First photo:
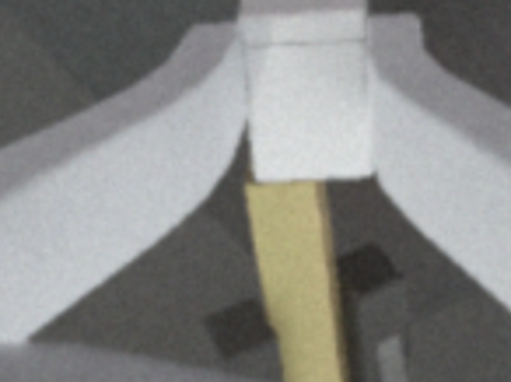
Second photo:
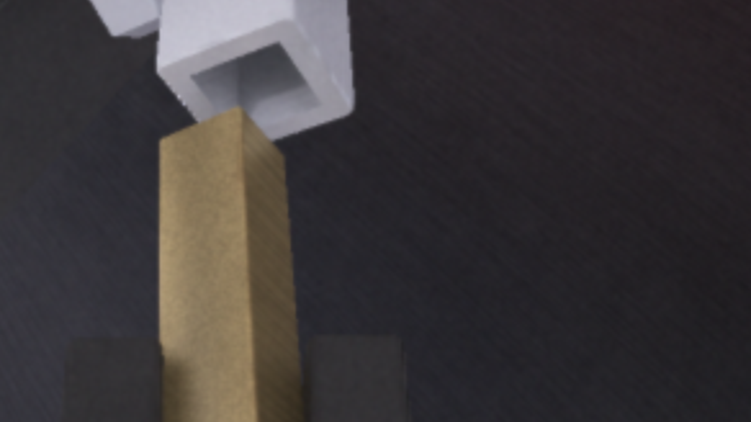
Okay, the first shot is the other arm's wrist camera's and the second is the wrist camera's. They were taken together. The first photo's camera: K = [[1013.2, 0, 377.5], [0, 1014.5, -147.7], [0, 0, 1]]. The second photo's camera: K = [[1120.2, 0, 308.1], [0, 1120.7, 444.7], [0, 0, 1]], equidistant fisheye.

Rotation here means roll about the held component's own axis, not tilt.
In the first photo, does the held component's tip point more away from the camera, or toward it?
toward
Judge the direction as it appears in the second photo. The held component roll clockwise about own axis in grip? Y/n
no
